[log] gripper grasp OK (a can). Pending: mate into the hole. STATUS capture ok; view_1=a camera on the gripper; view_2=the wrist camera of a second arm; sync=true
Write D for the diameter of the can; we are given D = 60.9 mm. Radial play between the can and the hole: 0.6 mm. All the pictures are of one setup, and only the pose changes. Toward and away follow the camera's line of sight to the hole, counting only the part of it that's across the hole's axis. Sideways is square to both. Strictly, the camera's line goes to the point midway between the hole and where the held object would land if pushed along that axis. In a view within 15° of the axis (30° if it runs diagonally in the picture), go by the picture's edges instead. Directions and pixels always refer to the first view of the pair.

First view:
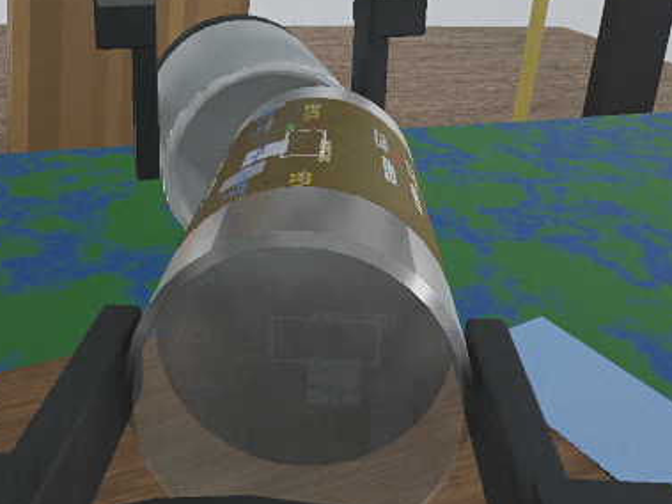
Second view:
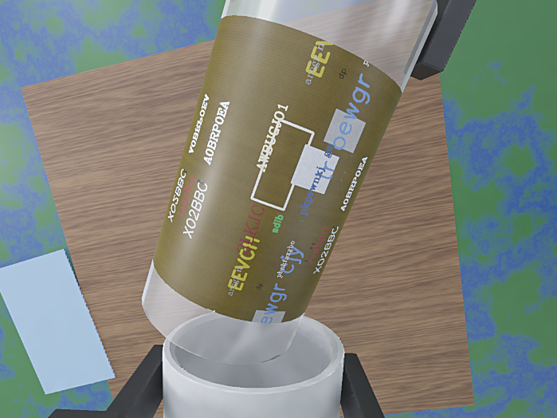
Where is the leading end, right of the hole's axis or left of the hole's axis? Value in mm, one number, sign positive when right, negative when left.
12.2
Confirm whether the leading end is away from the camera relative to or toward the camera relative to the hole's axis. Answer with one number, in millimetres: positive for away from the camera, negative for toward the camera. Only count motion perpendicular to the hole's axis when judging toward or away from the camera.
8.0
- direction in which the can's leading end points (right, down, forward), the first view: [0.04, -0.16, 0.99]

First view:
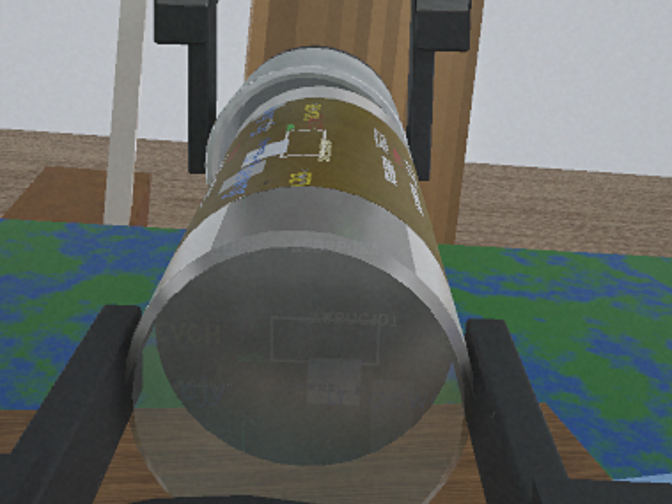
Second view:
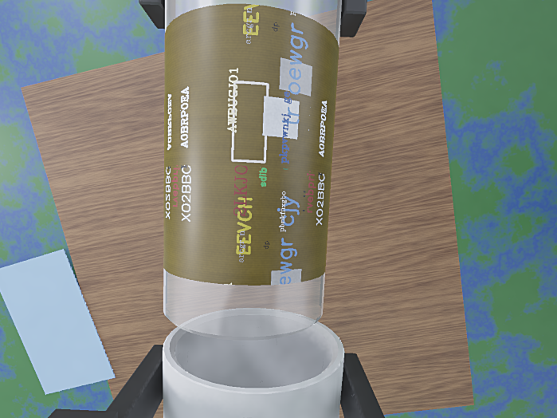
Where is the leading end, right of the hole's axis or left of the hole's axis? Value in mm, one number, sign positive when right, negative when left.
4.4
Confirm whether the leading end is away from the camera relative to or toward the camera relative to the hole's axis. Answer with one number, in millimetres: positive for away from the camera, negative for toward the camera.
-1.3
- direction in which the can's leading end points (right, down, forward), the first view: [0.04, -0.16, 0.99]

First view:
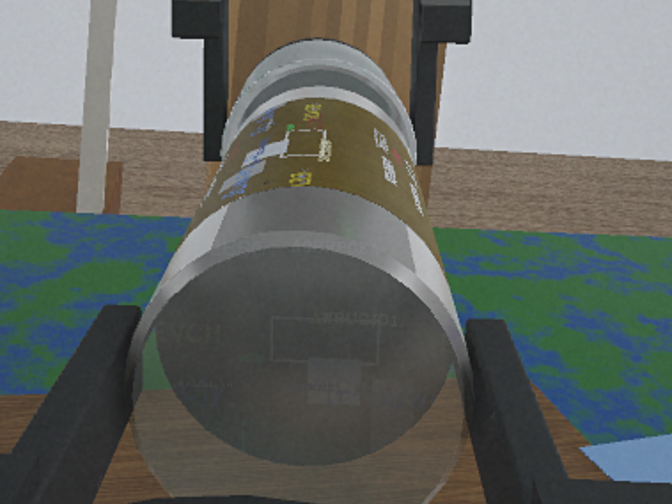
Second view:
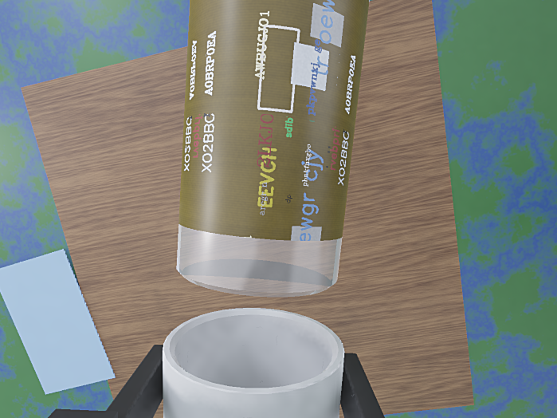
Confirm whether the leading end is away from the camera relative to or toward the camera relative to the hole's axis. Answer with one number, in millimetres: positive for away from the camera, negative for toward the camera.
-0.3
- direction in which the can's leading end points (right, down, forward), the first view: [0.04, -0.16, 0.99]

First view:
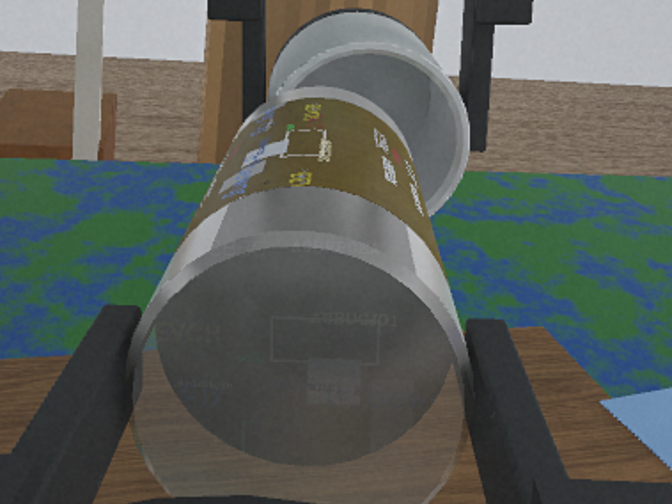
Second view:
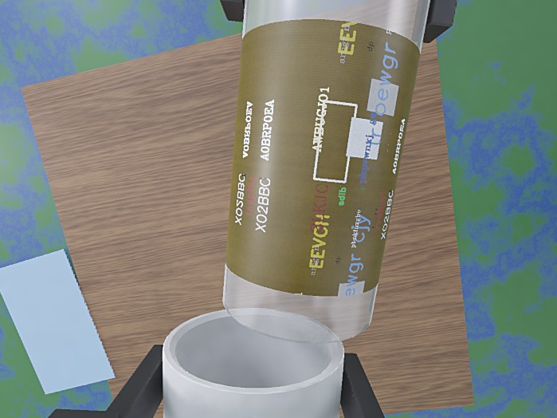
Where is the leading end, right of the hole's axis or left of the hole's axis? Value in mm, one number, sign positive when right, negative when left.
-17.2
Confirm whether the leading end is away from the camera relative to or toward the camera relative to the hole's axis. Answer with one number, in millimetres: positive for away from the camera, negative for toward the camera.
4.3
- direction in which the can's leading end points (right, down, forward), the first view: [0.04, -0.16, 0.99]

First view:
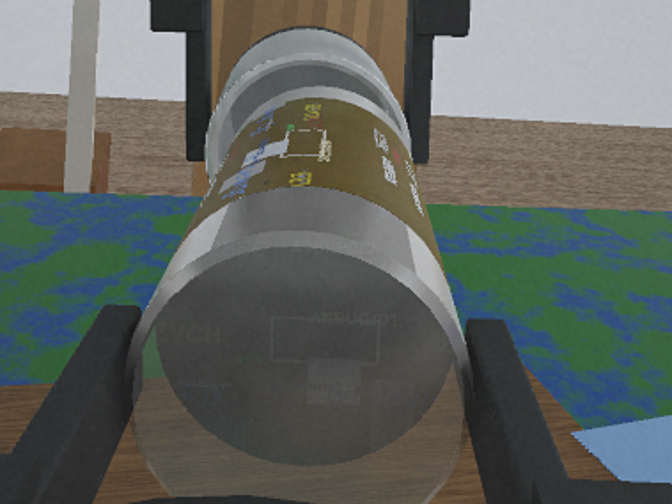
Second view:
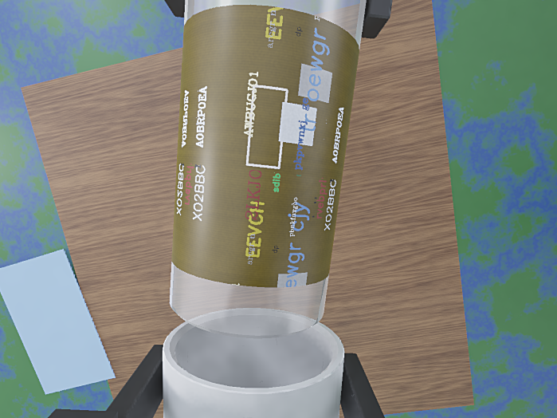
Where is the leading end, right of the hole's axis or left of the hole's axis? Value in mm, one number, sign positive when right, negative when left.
3.4
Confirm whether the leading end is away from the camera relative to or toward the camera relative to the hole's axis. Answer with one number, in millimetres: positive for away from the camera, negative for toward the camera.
3.4
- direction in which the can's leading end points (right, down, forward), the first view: [0.04, -0.16, 0.99]
